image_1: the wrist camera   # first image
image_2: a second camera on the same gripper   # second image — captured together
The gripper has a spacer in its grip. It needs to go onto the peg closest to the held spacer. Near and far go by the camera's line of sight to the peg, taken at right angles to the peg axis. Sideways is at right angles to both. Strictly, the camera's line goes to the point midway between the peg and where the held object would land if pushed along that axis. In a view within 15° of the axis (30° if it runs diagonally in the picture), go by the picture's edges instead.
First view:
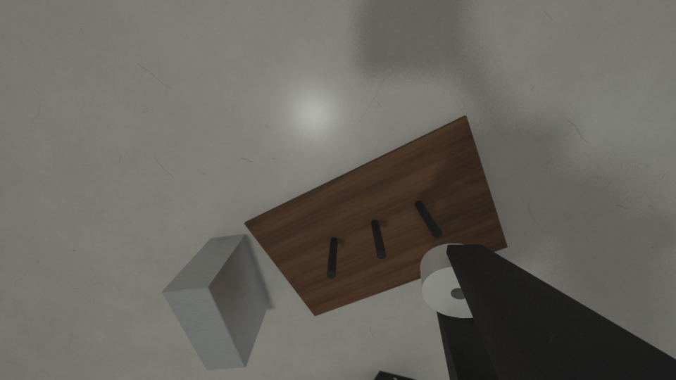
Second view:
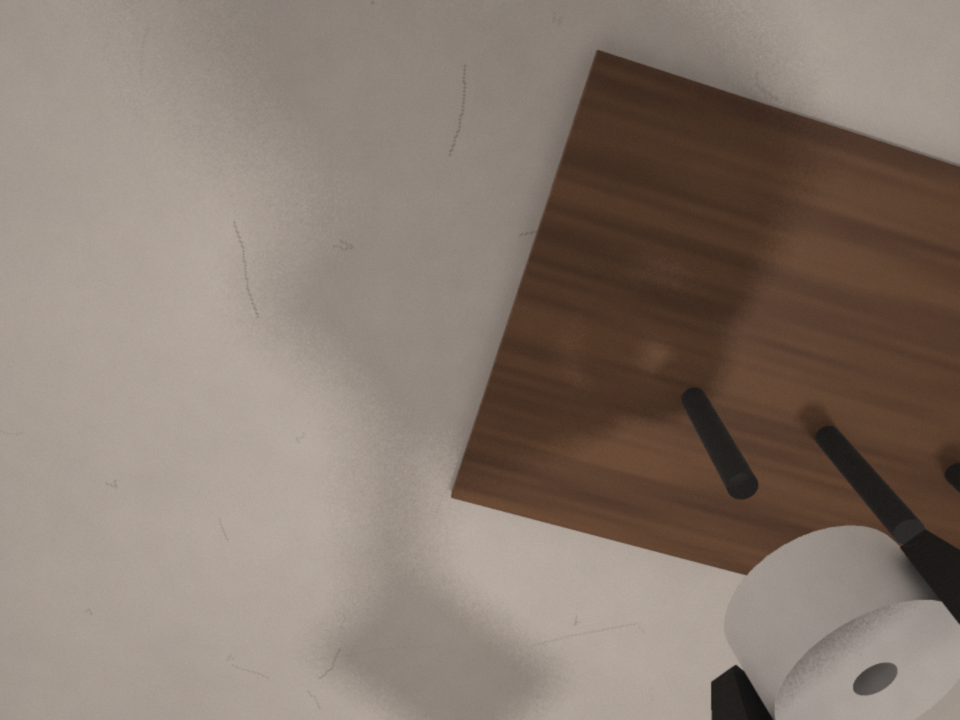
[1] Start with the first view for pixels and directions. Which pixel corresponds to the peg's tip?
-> (437, 233)
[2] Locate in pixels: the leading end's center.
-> (453, 268)
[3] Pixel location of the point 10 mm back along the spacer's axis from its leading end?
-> (456, 282)
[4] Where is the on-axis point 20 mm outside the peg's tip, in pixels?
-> (449, 252)
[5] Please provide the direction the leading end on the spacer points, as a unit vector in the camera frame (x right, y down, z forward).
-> [0.25, -0.44, 0.86]
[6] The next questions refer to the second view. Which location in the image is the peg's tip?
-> (742, 486)
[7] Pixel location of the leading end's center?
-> (813, 599)
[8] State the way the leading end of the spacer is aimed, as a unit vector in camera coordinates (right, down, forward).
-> [-0.19, -0.47, 0.86]
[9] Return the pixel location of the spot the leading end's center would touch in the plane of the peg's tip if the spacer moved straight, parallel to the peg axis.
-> (752, 493)
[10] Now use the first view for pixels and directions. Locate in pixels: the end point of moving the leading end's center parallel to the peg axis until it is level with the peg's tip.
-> (432, 233)
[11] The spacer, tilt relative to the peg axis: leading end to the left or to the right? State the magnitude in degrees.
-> 13 deg right
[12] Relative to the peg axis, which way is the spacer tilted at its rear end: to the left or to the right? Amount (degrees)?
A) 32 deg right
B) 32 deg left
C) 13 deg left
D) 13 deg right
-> C
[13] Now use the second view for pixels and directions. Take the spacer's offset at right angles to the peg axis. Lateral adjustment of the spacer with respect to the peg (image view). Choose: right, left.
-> Left
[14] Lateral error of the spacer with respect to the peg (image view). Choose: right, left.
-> Right
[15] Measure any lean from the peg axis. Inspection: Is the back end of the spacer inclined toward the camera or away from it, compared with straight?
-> The back end is inclined 11° away from the camera.
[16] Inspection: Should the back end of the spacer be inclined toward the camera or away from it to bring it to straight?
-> The back end should be inclined 11° toward the camera.
